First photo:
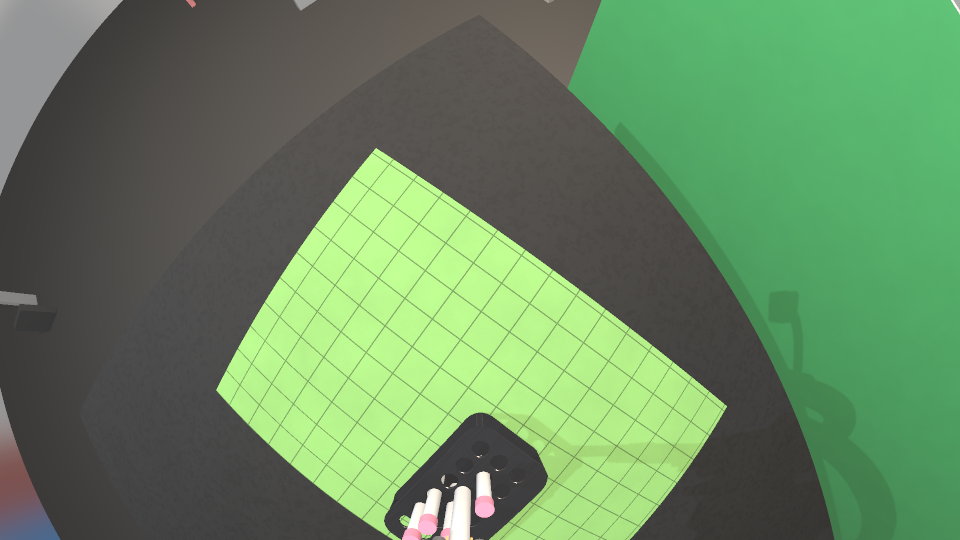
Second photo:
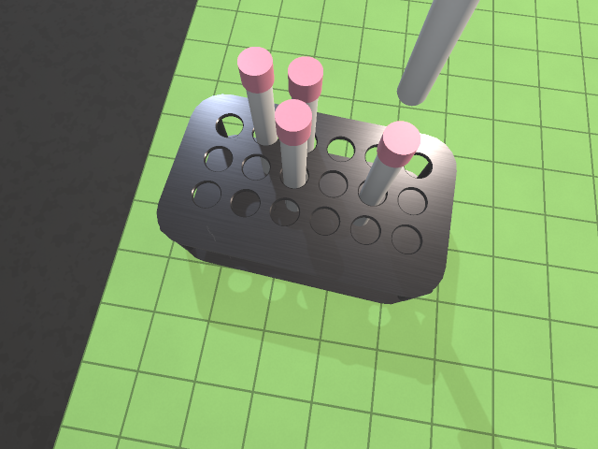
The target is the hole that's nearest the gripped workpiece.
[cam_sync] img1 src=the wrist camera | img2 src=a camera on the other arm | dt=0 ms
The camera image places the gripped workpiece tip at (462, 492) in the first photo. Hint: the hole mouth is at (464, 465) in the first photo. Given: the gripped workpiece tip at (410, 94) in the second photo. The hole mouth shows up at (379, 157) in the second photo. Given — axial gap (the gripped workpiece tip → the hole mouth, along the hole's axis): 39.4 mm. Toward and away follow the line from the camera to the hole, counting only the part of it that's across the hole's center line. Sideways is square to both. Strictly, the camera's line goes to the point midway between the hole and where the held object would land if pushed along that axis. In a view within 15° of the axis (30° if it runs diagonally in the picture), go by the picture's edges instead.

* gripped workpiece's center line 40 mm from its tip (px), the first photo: (459, 531)
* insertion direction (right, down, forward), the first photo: [0.01, 0.11, 0.99]
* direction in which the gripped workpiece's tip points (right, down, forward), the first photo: [0.01, 0.11, 0.99]
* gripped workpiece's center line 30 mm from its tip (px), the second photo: (452, 7)
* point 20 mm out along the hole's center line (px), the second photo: (391, 130)
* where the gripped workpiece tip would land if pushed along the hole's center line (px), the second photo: (381, 156)
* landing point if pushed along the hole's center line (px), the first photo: (464, 464)
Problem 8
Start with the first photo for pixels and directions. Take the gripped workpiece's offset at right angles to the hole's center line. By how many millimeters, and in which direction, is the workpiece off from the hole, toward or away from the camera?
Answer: 1.0 mm toward the camera
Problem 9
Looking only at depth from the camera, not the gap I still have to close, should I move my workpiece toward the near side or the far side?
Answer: Toward the far side.
